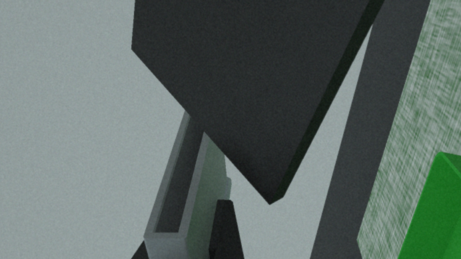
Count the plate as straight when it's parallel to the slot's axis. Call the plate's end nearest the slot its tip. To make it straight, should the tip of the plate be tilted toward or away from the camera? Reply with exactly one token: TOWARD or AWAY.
TOWARD
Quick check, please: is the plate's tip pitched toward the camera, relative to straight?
No
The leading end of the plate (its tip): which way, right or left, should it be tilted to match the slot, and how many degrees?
Right, 15°
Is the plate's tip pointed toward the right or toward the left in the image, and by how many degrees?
Toward the left, 15°
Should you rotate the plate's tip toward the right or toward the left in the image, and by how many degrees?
Toward the right, 15°
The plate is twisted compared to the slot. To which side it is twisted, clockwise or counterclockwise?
Counterclockwise
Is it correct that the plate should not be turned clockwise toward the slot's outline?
No
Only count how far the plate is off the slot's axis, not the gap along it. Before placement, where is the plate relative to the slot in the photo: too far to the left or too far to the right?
It's too far to the right.
